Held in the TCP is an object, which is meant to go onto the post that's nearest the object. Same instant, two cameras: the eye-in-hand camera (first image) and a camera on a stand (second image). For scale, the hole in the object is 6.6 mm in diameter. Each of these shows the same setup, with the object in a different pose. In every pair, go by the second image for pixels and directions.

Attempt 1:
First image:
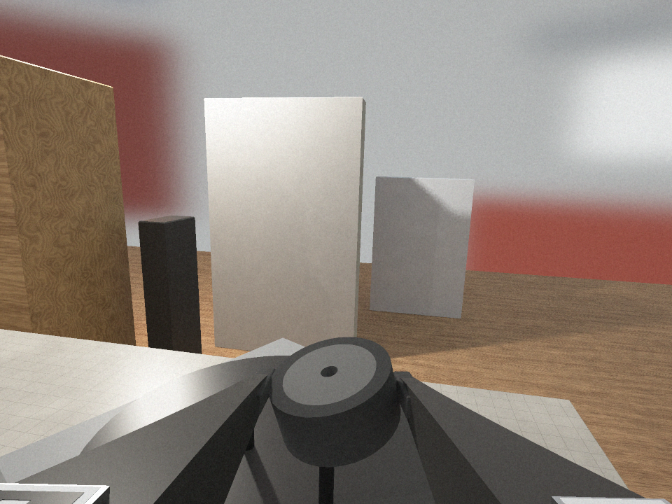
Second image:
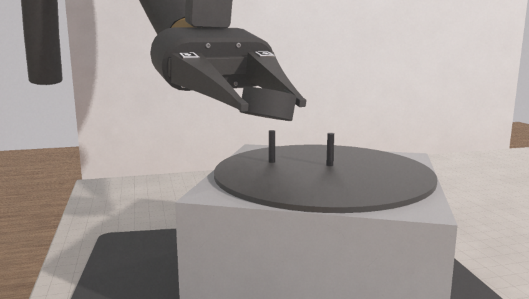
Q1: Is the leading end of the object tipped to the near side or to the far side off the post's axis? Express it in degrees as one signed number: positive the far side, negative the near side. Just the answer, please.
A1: -12
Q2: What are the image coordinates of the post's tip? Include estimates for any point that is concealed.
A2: (271, 130)
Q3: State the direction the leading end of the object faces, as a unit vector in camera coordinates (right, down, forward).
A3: [-0.17, 0.99, 0.03]

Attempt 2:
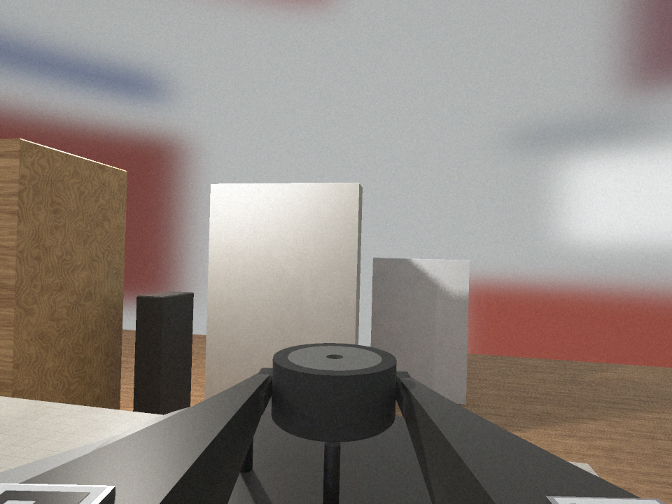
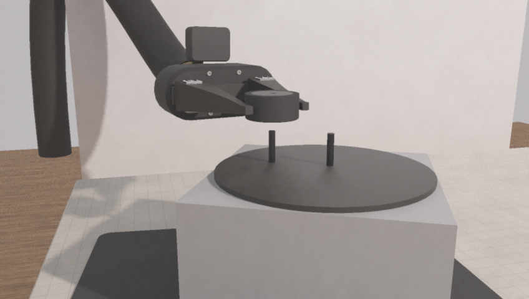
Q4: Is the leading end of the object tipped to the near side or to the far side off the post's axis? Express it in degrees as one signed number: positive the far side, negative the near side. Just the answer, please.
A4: 0
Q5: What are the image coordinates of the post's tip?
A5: (271, 130)
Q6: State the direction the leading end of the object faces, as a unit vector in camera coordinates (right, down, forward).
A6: [0.00, 0.97, 0.24]
